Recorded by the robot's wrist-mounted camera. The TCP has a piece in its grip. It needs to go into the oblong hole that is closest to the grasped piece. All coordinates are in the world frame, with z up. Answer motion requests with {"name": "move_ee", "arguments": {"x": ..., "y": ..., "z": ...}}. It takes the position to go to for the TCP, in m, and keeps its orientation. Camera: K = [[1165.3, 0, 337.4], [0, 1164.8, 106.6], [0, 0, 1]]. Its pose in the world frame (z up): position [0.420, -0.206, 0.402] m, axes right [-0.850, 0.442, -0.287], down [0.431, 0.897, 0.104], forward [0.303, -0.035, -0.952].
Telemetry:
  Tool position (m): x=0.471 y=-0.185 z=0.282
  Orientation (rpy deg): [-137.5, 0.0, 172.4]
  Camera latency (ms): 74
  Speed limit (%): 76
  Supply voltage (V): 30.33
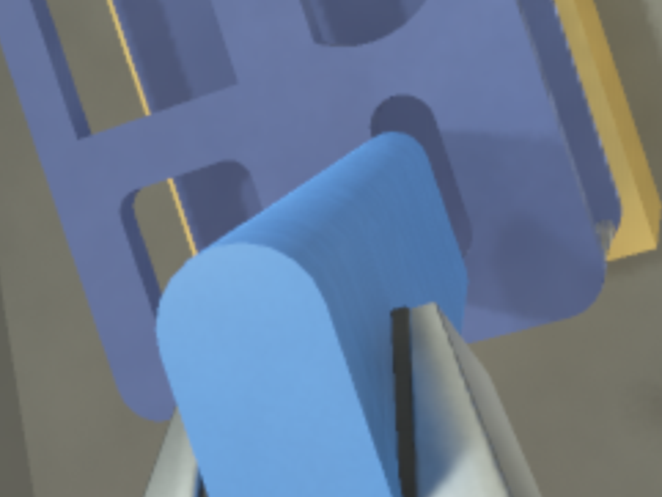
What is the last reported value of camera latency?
74 ms
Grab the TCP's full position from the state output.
x=0.471 y=-0.185 z=0.282
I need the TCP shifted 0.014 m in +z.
{"name": "move_ee", "arguments": {"x": 0.471, "y": -0.185, "z": 0.296}}
